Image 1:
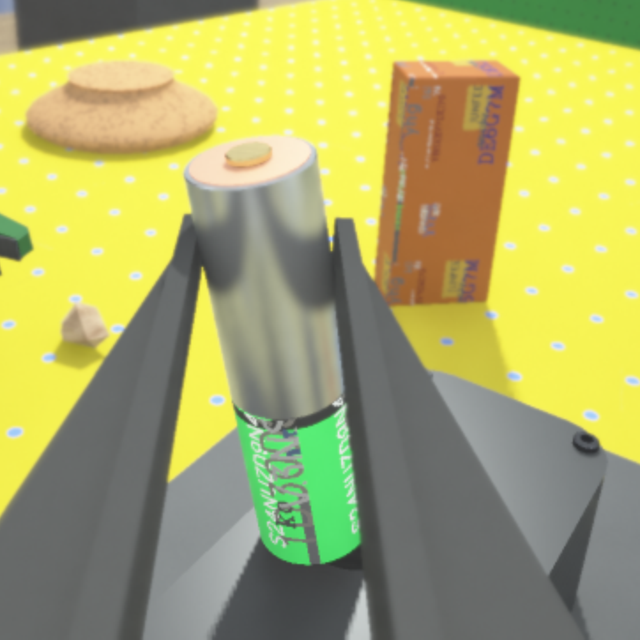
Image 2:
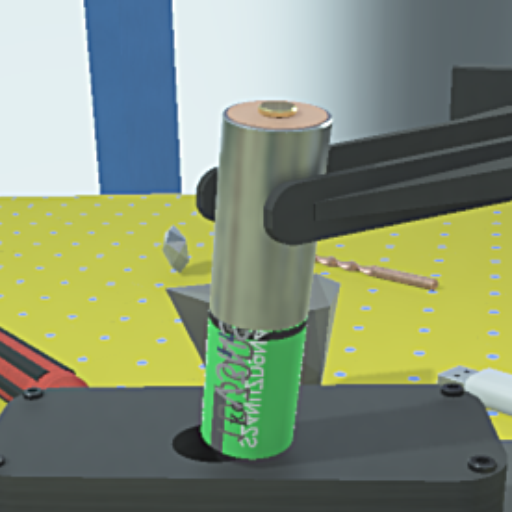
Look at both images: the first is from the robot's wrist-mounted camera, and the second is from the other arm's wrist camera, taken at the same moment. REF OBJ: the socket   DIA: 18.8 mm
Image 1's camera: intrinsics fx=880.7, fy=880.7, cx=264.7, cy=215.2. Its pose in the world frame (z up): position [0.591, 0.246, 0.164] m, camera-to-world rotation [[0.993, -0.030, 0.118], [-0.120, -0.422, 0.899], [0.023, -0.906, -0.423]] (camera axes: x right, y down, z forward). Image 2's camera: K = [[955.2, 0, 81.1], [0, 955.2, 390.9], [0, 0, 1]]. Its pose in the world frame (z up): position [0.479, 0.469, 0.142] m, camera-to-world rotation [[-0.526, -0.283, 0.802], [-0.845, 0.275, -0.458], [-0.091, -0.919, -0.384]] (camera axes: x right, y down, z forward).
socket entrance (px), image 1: (352, 526)
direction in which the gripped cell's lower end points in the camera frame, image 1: [0.16, 0.89, 0.42]
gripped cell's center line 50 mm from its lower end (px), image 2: (268, 198)
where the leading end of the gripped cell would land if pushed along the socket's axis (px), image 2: (247, 450)

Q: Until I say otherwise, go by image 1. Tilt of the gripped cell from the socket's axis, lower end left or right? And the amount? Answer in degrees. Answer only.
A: right, 10°

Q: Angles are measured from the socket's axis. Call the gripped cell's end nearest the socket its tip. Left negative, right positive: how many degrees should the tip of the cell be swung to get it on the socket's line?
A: -10°

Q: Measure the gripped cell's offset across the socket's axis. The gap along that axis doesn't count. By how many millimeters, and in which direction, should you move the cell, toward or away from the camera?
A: 4 mm away from the camera

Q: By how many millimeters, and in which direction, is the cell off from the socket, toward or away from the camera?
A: 4 mm toward the camera
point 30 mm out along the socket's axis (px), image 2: (211, 305)
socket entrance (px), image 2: (216, 442)
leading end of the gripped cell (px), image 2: (246, 433)
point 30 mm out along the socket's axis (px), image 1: (364, 380)
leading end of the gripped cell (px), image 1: (314, 522)

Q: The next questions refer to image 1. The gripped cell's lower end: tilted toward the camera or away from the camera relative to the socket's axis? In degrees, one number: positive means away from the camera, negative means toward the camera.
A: +1
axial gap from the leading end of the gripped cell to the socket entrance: 4 mm
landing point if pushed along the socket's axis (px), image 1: (313, 539)
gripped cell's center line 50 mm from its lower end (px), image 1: (267, 256)
